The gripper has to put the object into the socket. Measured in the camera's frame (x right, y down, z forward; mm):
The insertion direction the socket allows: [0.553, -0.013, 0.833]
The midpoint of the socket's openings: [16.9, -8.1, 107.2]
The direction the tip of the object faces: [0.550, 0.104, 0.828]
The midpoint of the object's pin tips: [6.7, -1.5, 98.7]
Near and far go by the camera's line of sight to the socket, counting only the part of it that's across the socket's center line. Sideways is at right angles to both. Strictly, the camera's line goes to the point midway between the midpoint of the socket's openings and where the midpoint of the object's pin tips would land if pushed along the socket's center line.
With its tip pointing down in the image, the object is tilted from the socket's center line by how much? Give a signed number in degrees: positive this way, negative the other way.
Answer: 7

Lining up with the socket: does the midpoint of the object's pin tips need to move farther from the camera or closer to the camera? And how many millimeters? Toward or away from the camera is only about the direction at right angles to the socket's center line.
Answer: closer, 3.3 mm

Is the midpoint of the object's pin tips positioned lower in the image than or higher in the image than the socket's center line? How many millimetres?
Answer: lower, 6.7 mm
